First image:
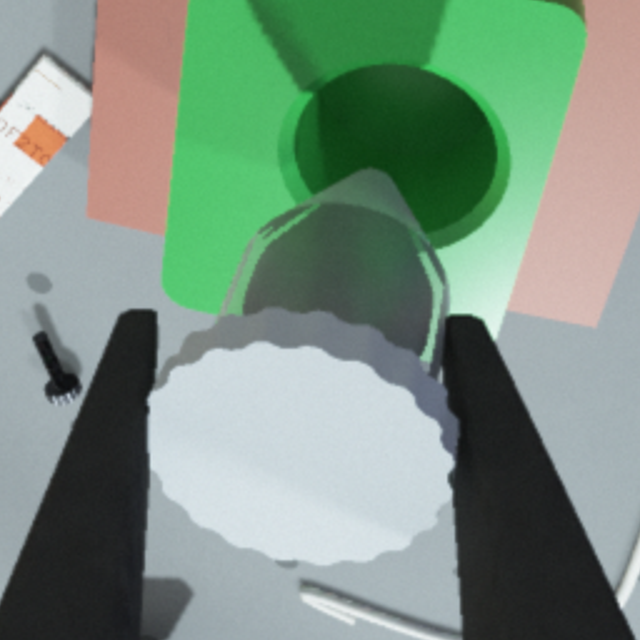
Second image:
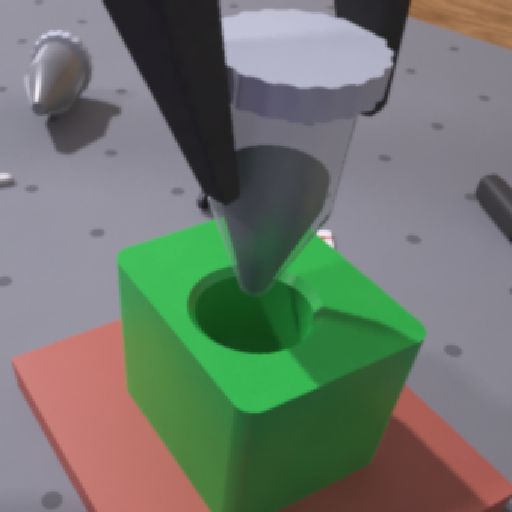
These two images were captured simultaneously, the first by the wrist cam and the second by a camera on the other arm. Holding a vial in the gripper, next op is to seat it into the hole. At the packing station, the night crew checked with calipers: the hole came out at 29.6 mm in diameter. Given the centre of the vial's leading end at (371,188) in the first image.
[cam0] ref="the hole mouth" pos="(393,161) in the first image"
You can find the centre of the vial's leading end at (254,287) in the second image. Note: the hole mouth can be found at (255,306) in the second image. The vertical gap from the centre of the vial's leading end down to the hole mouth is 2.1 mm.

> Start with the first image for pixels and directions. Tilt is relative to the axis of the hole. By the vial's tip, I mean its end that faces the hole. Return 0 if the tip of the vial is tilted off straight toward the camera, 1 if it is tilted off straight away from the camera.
1
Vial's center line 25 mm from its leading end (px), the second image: (270,196)

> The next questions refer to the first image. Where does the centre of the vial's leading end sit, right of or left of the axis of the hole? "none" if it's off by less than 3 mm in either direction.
none

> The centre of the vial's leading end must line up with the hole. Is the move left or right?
Right

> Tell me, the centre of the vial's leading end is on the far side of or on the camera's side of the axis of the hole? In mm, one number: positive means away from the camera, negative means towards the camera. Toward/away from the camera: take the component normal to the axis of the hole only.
4.0

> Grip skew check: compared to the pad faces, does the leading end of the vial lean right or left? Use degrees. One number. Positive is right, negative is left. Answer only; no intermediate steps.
13
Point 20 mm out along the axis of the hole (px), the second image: (264,236)
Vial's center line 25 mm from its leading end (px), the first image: (342,294)

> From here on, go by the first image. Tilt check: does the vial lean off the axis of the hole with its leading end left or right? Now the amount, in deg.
1° right

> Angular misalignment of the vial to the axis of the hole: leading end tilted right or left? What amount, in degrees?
1° right
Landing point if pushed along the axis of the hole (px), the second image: (253,294)
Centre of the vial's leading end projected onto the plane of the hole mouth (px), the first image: (373,180)
